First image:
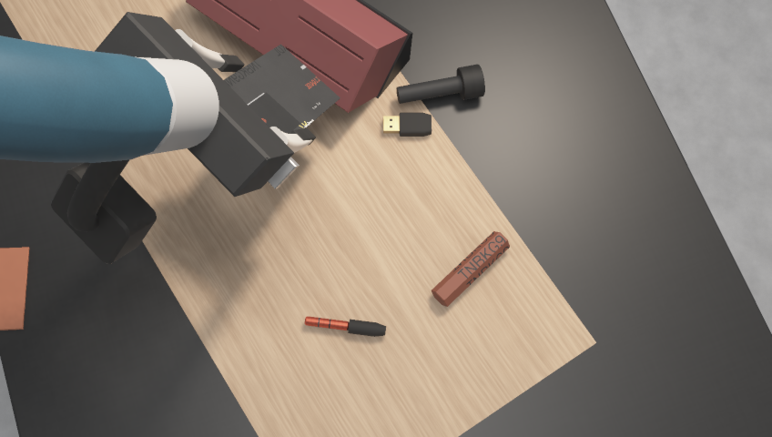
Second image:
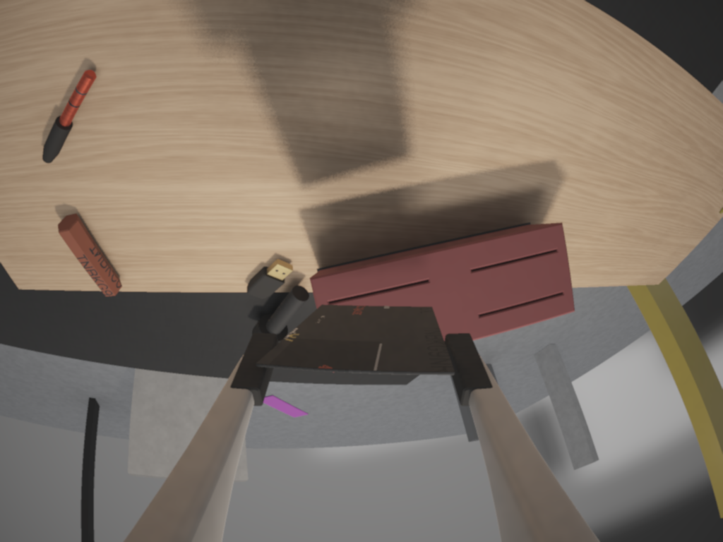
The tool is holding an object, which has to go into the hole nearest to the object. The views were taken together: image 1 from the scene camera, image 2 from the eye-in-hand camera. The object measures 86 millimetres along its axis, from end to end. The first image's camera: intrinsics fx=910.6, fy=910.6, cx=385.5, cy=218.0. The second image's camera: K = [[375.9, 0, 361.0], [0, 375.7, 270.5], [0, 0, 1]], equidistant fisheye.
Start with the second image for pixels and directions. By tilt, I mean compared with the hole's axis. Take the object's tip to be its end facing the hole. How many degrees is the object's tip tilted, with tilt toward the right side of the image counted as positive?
6°
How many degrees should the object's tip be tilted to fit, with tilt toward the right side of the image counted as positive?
-6°
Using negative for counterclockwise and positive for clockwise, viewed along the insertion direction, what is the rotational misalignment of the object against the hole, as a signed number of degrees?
+13°
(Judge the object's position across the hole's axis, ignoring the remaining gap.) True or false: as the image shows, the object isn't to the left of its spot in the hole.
False
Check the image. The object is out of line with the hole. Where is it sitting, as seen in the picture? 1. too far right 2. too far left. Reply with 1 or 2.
2
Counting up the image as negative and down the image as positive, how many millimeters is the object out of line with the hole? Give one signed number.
+4.9 mm
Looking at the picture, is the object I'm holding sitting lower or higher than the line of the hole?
lower
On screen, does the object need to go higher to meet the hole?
Yes
